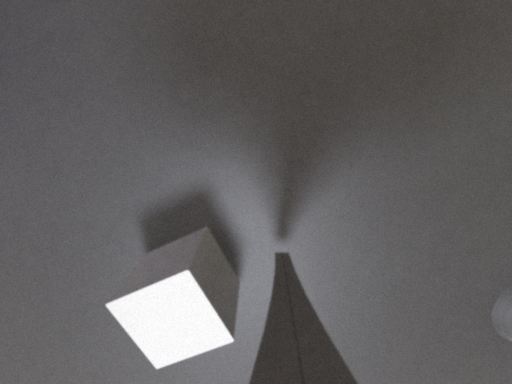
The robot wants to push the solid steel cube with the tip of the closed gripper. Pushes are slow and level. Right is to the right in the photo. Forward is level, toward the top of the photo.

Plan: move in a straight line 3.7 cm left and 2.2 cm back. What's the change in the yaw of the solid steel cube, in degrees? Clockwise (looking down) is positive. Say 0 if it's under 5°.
32

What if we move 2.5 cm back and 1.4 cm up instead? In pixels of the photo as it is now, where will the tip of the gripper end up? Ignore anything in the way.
(282, 335)

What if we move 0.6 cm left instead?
(266, 266)

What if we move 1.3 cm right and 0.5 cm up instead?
(311, 273)
